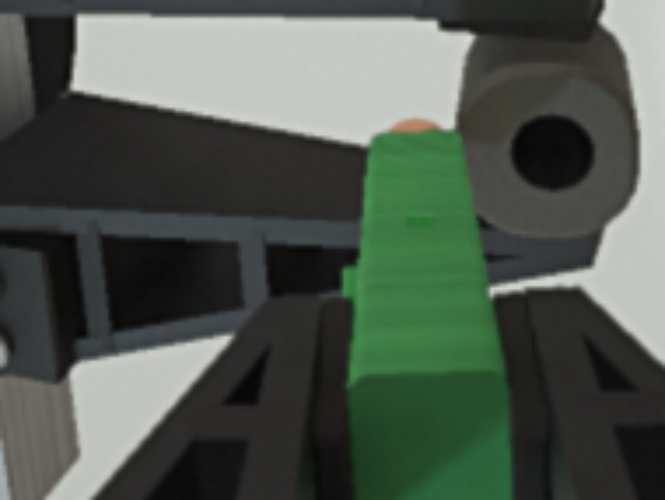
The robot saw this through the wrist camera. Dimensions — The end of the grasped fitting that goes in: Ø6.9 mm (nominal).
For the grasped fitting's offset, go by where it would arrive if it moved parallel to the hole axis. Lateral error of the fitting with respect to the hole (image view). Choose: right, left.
Left

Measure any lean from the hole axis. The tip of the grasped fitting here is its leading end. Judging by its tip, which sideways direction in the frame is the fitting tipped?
Left
